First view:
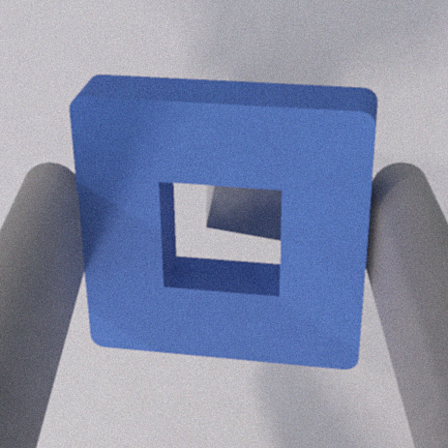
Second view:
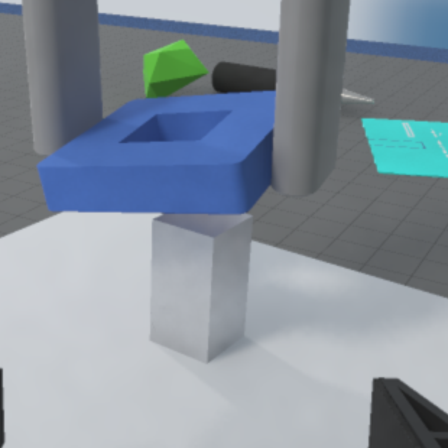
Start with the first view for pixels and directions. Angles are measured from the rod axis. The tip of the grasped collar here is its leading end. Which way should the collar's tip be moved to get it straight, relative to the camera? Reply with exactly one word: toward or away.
away
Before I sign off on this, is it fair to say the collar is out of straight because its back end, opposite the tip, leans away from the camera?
Yes
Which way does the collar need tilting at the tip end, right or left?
Left
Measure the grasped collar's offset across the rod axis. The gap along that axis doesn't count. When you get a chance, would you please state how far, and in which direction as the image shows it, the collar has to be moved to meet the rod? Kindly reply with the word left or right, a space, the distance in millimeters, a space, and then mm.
right 4.2 mm
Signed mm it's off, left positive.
4.2 mm
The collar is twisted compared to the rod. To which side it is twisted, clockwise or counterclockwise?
Counterclockwise
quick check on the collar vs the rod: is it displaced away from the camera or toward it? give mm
toward the camera, 1.1 mm
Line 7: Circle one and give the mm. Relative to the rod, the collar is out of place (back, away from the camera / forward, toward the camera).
Forward, toward the camera, 1.1 mm
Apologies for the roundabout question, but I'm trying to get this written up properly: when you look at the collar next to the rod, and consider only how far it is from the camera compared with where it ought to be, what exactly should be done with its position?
Move it farther from the camera
